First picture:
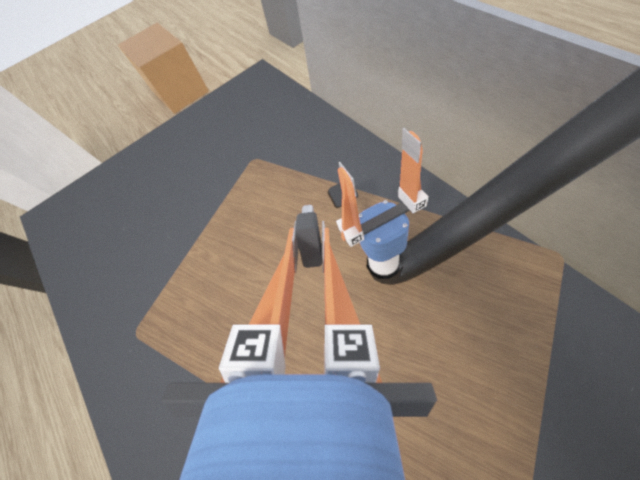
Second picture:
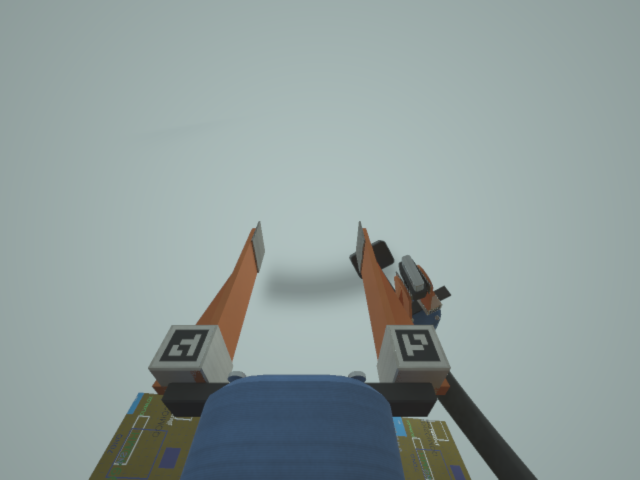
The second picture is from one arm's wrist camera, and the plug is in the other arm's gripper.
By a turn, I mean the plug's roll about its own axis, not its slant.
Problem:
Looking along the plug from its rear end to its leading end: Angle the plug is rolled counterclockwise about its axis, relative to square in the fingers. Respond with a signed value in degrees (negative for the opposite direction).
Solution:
8

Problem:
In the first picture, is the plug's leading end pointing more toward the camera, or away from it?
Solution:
away
